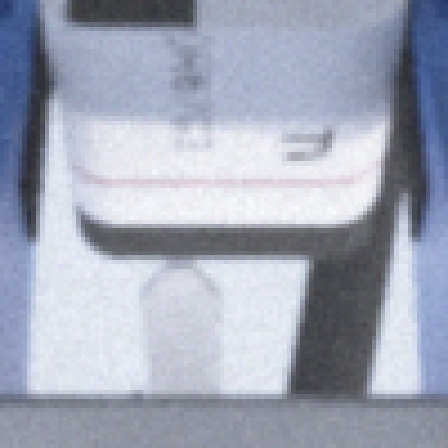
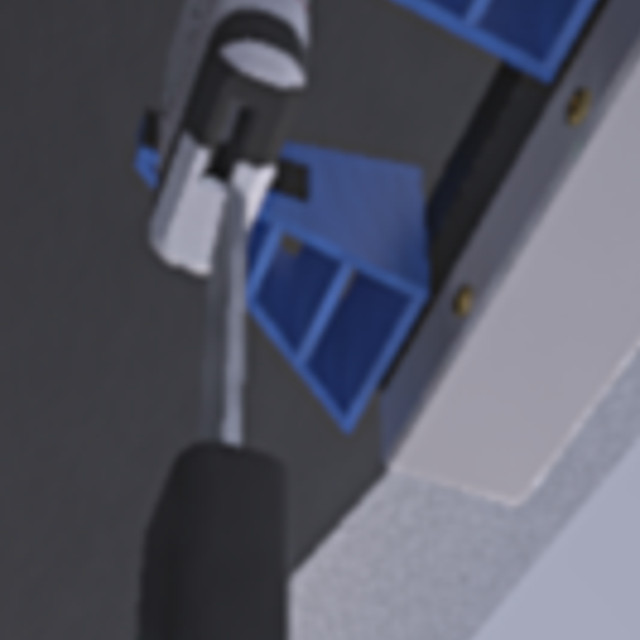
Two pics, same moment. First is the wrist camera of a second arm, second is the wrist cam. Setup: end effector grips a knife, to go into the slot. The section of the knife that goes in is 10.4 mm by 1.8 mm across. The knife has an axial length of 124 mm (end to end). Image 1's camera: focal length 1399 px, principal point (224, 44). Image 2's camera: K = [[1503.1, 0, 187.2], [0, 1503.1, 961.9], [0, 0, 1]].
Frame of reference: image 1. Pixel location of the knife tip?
(179, 265)
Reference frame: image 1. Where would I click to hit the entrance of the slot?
(190, 214)
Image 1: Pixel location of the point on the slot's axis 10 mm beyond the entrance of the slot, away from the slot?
(192, 256)
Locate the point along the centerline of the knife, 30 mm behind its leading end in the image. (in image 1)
(185, 371)
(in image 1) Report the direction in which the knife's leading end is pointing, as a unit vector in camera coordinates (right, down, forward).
[0.00, -0.62, -0.78]
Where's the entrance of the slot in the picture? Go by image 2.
(228, 147)
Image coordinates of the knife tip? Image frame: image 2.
(229, 193)
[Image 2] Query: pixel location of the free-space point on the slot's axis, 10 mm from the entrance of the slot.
(225, 194)
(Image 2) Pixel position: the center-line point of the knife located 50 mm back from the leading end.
(217, 469)
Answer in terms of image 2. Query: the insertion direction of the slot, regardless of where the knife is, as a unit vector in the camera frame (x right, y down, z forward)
[0.05, -0.87, 0.48]
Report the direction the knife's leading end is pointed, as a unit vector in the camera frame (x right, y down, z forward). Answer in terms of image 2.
[0.04, -0.88, 0.48]
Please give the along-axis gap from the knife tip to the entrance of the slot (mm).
12 mm
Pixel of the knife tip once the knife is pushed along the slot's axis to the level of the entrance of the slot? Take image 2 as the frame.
(233, 137)
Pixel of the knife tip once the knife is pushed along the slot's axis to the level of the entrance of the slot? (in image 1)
(177, 214)
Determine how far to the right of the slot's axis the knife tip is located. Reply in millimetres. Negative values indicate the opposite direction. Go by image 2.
1
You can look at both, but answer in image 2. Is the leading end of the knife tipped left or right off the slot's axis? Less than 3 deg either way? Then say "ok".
ok
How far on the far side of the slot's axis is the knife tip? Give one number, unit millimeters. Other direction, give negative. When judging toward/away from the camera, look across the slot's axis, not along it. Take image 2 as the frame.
-1
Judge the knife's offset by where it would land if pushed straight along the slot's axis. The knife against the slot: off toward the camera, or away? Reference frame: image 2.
toward the camera
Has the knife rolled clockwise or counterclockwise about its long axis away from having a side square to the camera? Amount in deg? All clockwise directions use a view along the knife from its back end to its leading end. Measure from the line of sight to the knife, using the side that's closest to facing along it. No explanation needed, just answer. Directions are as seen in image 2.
clockwise, 16.5 deg
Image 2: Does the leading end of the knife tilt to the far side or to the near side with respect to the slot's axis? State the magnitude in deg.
near side, 0.3 deg
